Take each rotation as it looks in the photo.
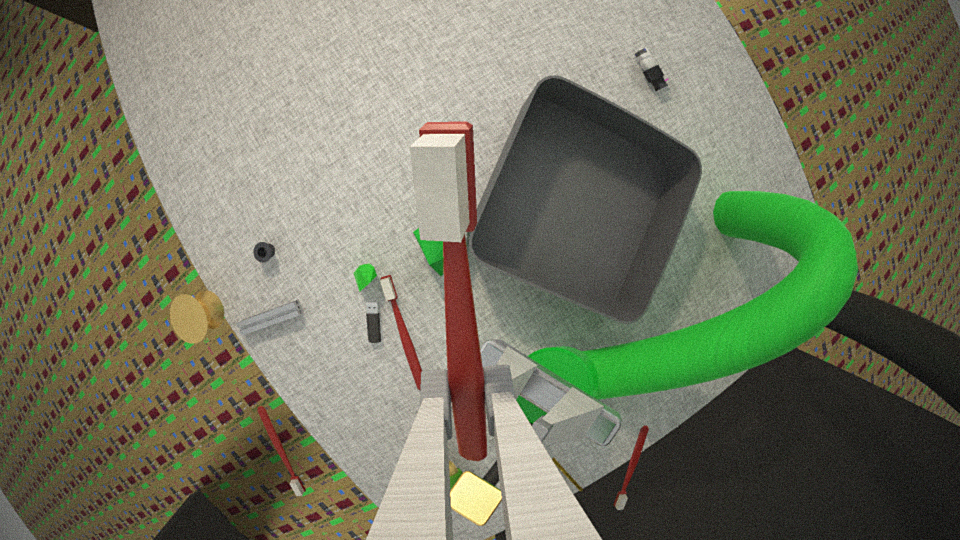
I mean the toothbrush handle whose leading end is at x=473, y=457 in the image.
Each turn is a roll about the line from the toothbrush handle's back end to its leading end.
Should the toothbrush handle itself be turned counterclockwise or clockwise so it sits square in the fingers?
Counterclockwise

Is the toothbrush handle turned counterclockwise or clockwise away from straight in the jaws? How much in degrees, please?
15 deg clockwise
